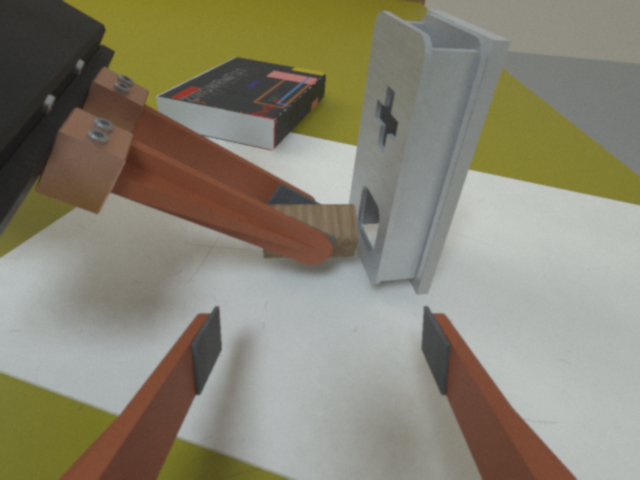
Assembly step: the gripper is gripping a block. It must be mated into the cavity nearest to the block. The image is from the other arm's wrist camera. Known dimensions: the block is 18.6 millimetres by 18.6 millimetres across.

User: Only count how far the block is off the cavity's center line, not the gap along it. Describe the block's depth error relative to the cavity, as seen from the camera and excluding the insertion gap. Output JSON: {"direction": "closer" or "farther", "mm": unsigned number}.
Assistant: {"direction": "farther", "mm": 6}

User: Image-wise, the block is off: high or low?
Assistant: Low

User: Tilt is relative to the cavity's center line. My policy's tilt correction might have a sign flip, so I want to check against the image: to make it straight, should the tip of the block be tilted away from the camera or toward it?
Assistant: The tip should be tilted away from the camera.

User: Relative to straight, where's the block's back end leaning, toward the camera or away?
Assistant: It's leaning away from the camera.

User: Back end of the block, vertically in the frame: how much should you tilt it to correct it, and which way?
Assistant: 3°, down

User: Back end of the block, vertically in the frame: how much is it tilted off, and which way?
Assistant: 3°, up
